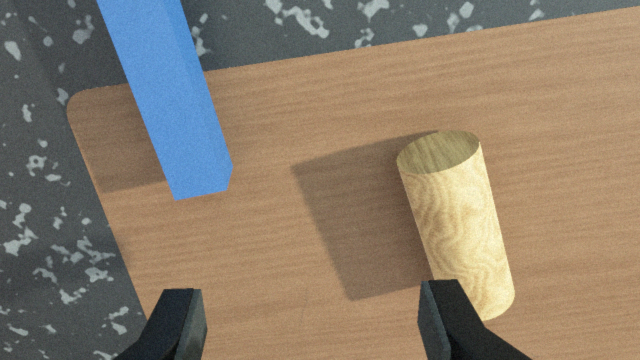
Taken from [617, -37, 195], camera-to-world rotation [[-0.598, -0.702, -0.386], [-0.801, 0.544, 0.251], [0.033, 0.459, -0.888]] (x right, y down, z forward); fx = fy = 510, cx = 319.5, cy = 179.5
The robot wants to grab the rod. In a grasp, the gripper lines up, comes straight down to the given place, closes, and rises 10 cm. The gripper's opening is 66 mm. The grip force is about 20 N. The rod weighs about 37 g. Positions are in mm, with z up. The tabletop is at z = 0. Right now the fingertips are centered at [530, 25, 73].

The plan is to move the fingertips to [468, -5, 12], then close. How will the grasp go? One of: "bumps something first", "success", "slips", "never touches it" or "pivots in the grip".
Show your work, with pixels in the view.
Open fingertips: [373, 267] and [519, 262]
Their height above the table: 12 mm
Way in: clear.
The fingers overlap it by 20 mm from their tips.
Width at the pads: 36 mm
Once gripped, the pads press on it about 10° from head-on.
Weight: about 37 g
Center of mass: [458, 228], 23 mm horizontally from the middle of where it's gripped
The pads can hold that.
Answer: success
